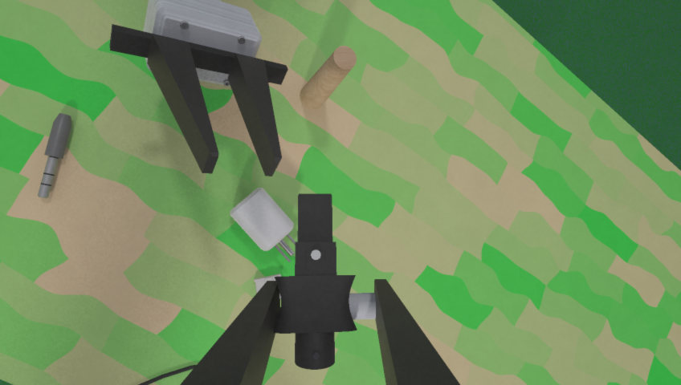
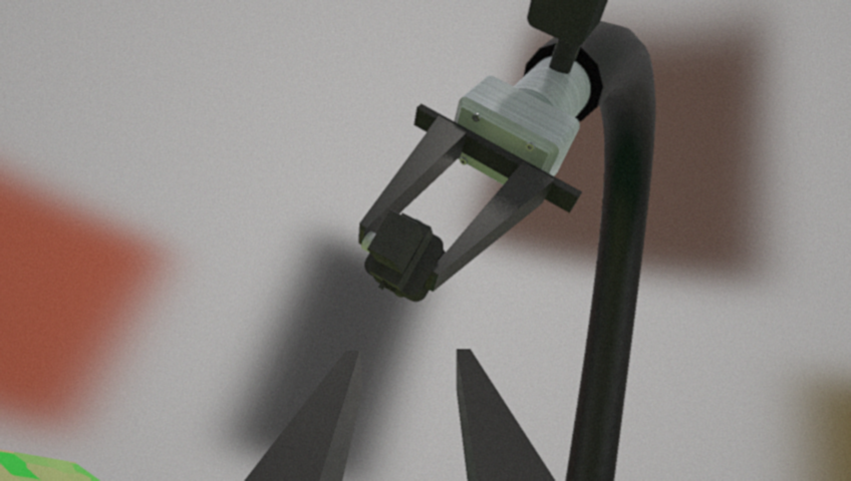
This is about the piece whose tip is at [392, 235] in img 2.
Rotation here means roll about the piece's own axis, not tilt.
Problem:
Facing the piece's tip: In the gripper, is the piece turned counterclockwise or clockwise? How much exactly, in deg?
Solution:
5.6° counterclockwise

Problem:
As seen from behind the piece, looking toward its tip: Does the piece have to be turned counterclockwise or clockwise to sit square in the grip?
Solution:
Counterclockwise

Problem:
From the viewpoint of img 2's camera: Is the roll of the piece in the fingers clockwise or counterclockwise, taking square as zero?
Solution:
Counterclockwise

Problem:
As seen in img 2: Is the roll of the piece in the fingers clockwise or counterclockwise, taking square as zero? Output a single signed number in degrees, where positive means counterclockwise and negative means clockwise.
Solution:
+5.6
